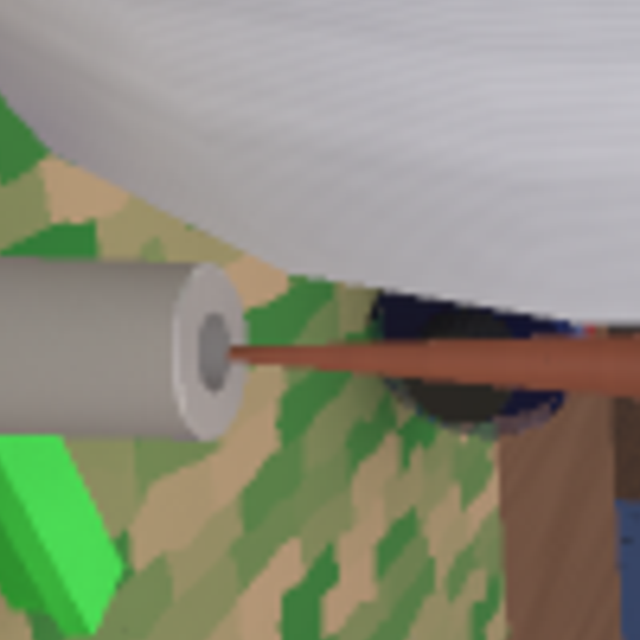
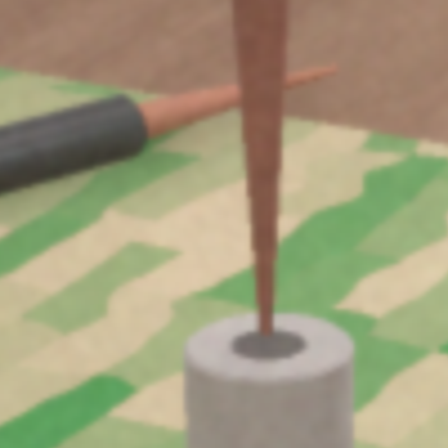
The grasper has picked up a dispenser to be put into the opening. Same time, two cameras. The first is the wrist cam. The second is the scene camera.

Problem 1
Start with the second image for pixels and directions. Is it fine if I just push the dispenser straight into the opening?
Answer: Yes. It's lined up and straight, so guide it straight in.
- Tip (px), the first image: [229, 354]
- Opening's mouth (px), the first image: [214, 352]
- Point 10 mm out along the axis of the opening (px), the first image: [330, 355]
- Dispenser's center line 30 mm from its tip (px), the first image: [575, 364]
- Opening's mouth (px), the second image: [268, 344]
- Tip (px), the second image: [265, 332]
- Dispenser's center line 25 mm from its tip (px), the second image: [261, 72]
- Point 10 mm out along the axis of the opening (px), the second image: [266, 242]
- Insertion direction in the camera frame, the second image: [-0.01, 0.95, 0.30]
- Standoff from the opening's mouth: 1 mm
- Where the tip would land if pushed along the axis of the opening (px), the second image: [266, 344]
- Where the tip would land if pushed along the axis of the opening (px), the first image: [215, 353]

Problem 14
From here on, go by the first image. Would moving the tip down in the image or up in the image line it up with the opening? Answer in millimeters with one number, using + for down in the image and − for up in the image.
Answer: 0

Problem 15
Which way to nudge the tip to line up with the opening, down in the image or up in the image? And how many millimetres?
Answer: 0 mm
